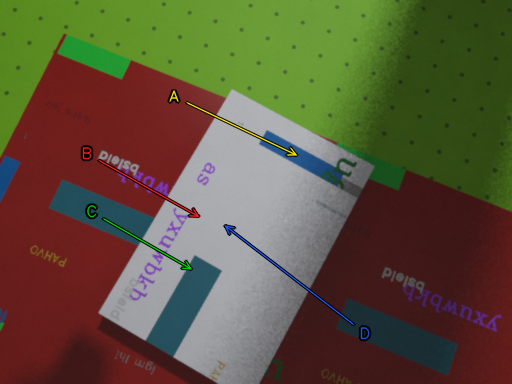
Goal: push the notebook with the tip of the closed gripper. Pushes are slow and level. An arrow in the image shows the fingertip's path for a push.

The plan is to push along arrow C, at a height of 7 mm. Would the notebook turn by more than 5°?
Yes.
